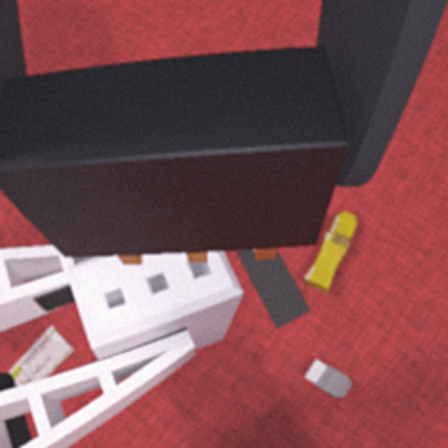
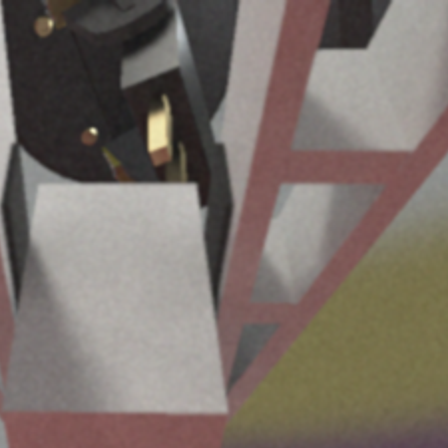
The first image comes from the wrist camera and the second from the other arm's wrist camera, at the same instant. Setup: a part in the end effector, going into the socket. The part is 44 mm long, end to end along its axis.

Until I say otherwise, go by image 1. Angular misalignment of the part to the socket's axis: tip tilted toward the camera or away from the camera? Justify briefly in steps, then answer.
Tip at [198, 253]
30 mm back along its center line: [175, 172]
If it were straight, that would be at [212, 156]
The difference has a component of 15.6 px toward the camera
At about 6.43 px/mm, that's 15.6 / 6.43 = 2.4 mm
Its back end leans asin(2.4 / 30) = 5° that way, so its tip points away from the camera
=> Away
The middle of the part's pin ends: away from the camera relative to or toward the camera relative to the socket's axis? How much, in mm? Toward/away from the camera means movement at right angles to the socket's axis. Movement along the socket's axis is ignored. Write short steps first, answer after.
Image 1: tip at [198, 253], socket at [158, 282]
Image 2: tip at [177, 200], socket at [124, 294]
Let g be the gap along the axis, d the offset away from image 1's camera, and s the offset to the right in image 1
s ≈ 8.2 mm
In image 1 it looks 5.0 mm out along the axis: 0.36 g + 0.93 d - 0.08 s = 5.0
In image 2 it looks 20.4 mm out along the axis: 0.59 g - 0.32 d - 0.74 s = 20.4
Solving: g = 39.8 mm, d = -9.3 mm
=> 9.3 mm toward
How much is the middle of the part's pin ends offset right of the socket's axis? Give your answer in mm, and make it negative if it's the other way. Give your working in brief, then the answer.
Tip at [198, 253], socket at [158, 282]
Gap along the axis ≈ 39.9 mm
Pushed straight in, it lands at [188, 318]
Its miss has a component of 31.9 px right
Scale that way ≈ 3.88 px/mm
Offset = 31.9 / 3.88 = 8.2 mm
=> 8.2
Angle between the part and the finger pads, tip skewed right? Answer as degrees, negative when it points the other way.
9
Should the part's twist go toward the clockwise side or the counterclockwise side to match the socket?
counterclockwise
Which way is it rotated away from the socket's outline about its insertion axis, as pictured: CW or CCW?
CW
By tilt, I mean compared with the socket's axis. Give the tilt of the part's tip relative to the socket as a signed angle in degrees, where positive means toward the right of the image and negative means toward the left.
+9°
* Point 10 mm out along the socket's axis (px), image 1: [157, 267]
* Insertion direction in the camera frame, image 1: [0.04, 0.53, 0.85]
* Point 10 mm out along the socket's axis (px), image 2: [124, 263]
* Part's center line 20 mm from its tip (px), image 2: [175, 144]
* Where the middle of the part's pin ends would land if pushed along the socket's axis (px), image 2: [188, 311]
